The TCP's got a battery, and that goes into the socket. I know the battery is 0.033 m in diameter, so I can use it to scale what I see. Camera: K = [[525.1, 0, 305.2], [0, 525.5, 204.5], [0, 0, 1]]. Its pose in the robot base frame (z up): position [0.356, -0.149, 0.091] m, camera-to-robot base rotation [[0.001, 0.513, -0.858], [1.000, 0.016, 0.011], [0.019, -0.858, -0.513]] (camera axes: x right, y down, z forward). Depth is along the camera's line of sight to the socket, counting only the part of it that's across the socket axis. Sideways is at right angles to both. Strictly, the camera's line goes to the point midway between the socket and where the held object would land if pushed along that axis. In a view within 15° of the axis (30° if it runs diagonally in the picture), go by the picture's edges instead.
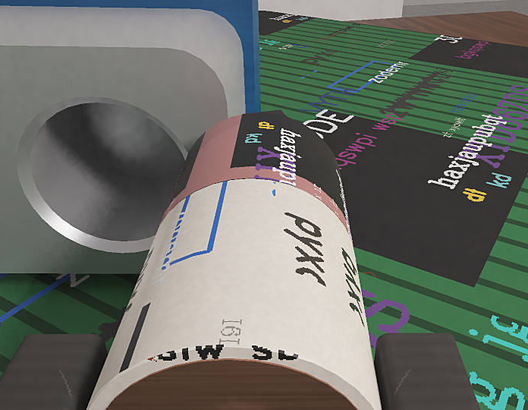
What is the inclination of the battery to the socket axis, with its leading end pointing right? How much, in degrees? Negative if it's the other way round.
0
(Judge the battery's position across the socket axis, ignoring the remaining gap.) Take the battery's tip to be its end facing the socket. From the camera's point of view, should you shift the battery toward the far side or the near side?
The far side
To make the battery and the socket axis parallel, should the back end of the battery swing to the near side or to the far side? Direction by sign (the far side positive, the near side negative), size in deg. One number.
0
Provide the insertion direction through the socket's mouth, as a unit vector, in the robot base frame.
[-1.00, -0.02, 0.00]
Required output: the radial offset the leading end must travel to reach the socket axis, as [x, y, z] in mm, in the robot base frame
[0.6, -34.7, -3.4]
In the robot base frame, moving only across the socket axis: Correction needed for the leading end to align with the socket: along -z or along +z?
-z
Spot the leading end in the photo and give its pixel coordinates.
(262, 187)
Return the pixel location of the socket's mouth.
(108, 181)
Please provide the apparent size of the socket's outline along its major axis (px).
168 px
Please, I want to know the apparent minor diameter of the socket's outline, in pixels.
132 px
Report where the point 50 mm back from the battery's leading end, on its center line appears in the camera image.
(243, 376)
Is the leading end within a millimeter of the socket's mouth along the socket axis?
No
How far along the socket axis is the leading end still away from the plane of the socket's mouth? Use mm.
8 mm
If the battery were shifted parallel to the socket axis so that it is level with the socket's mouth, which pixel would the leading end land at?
(264, 169)
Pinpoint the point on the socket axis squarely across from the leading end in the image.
(97, 199)
